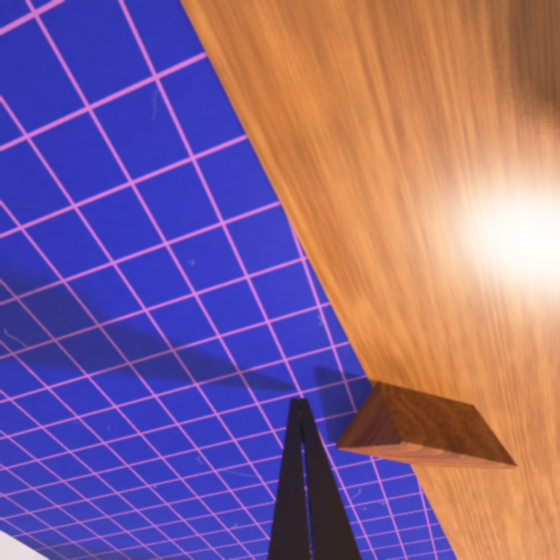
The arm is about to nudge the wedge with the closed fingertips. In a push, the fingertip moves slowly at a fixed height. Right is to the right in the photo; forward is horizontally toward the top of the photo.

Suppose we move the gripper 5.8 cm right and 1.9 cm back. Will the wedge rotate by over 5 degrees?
No

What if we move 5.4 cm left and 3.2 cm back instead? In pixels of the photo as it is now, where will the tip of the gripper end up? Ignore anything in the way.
(199, 441)
